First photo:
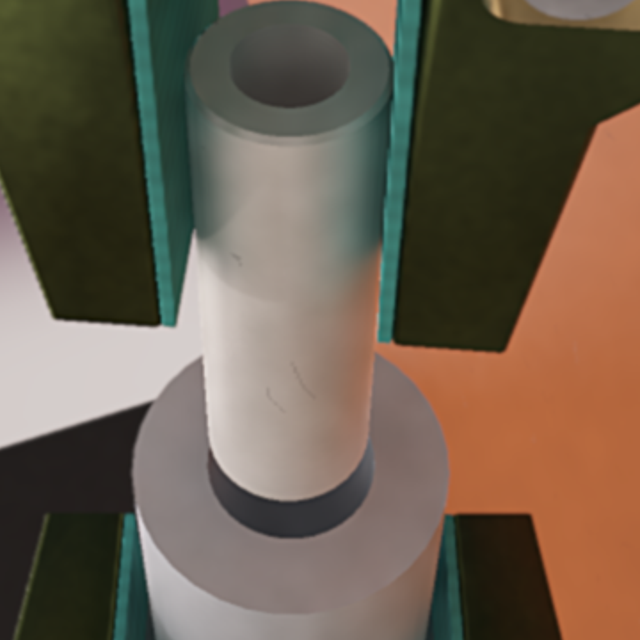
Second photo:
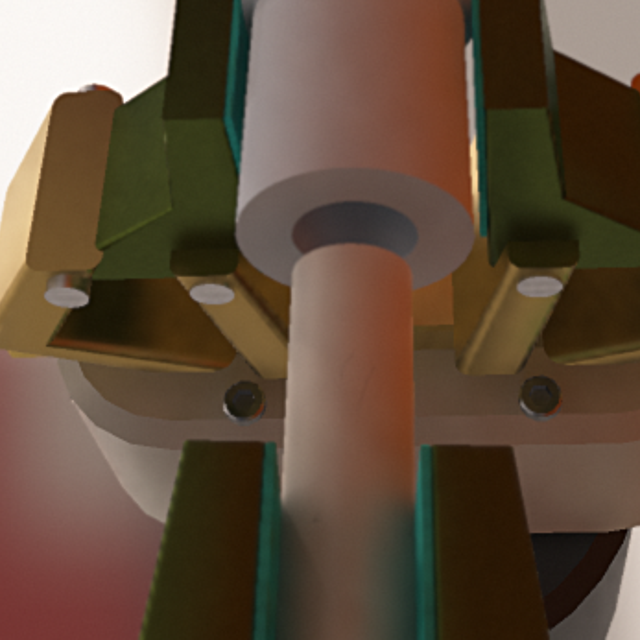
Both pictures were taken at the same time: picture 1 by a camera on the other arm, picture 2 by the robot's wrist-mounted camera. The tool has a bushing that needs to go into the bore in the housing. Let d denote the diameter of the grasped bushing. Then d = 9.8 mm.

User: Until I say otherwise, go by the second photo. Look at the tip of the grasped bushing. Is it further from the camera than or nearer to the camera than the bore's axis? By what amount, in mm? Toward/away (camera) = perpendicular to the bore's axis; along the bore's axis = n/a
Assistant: 0.0 mm
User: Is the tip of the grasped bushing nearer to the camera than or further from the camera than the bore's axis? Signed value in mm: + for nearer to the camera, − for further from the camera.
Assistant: 0.0
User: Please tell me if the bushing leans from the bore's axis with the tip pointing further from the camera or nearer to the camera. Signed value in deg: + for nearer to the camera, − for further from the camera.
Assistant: 0.0
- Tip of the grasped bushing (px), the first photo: [288, 427]
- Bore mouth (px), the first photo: [291, 460]
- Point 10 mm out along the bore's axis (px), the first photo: [291, 370]
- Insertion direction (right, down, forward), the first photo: [-0.01, 0.72, 0.69]
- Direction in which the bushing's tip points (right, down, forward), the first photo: [-0.01, 0.72, 0.69]
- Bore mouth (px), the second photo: [354, 236]
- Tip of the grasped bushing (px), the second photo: [352, 276]
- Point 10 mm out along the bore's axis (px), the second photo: [353, 345]
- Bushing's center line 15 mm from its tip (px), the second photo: [349, 452]
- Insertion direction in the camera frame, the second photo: [0.02, -0.73, 0.68]
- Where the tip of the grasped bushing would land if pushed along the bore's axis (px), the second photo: [352, 236]
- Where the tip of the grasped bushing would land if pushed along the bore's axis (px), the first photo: [288, 460]
